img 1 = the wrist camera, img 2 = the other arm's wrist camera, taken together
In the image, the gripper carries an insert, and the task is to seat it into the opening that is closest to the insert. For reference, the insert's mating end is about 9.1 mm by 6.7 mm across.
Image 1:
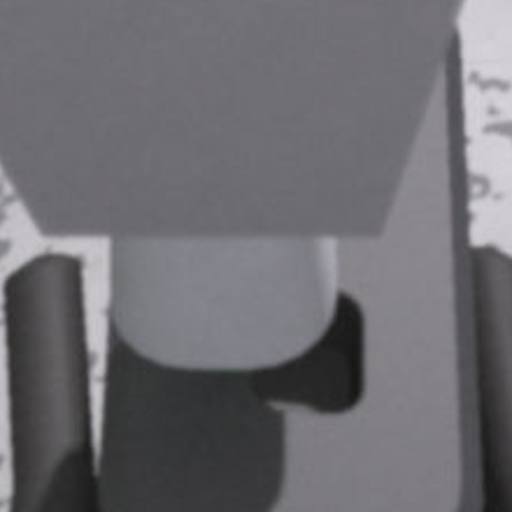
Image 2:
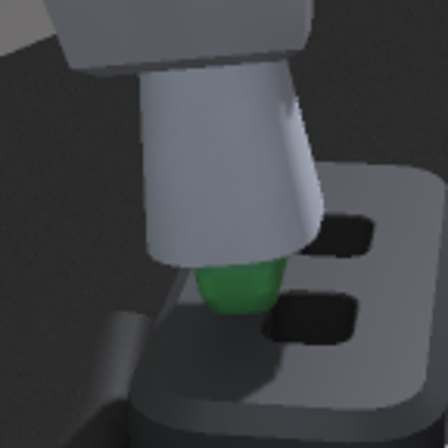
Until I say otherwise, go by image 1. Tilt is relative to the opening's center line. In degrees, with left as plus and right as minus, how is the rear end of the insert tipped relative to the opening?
+7°
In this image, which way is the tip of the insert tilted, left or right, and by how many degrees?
Right, 7 degrees
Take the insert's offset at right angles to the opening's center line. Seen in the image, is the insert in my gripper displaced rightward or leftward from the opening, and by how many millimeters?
Leftward, 5 mm
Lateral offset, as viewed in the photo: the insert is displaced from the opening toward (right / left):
Left
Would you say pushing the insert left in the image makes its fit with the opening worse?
Yes
